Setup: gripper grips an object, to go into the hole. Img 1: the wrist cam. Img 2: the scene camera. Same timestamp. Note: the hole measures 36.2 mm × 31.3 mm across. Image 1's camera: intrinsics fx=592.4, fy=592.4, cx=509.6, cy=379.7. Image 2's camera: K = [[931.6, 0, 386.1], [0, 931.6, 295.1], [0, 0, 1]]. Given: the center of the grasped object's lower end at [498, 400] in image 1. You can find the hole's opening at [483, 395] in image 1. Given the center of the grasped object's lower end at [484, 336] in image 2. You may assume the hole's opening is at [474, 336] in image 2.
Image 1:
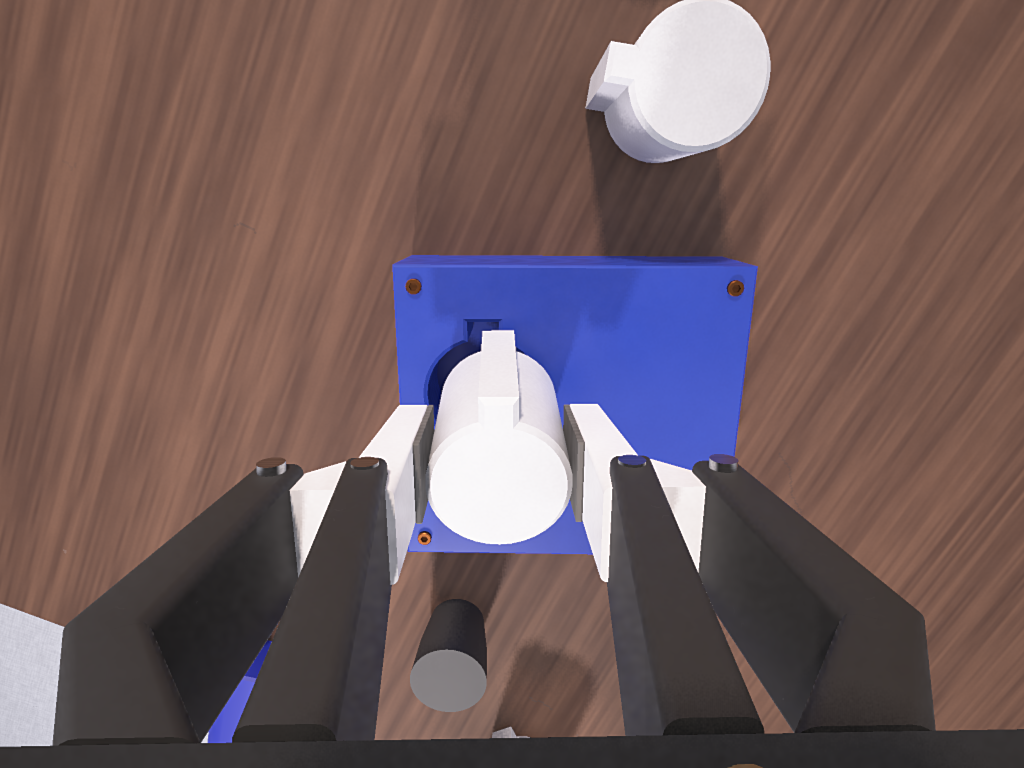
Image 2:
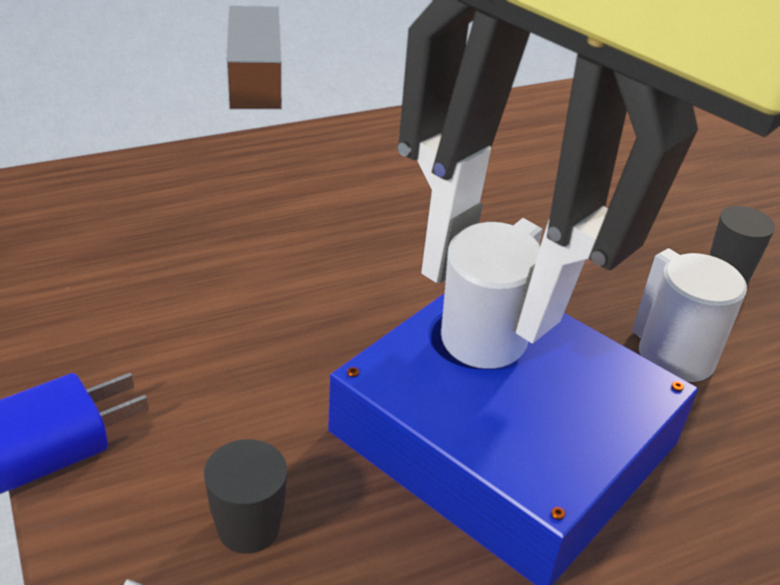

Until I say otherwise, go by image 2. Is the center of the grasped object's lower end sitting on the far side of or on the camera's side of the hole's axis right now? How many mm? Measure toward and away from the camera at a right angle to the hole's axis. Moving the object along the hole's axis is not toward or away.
camera's side, 2.4 mm
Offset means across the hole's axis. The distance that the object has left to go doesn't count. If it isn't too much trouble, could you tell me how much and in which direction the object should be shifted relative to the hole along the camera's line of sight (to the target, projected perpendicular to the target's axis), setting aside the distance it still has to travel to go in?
2.4 mm away from the camera
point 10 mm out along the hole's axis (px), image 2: [477, 315]
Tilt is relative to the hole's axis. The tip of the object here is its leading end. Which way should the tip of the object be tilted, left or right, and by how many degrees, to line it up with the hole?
Left, 2 degrees
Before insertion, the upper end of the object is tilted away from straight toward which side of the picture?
Left
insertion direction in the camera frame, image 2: [-0.06, 0.77, 0.64]
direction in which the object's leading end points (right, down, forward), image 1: [-0.02, -0.40, 0.91]
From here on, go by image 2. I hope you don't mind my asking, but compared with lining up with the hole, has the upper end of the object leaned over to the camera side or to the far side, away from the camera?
Camera side
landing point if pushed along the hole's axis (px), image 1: [499, 396]
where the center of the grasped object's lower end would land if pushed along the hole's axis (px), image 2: [483, 342]
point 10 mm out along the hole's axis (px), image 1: [481, 408]
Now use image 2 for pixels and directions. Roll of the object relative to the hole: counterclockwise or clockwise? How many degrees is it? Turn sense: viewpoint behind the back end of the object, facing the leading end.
0°
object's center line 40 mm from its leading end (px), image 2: [495, 255]
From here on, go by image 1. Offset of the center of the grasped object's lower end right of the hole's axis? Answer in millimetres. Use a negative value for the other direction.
+4.3
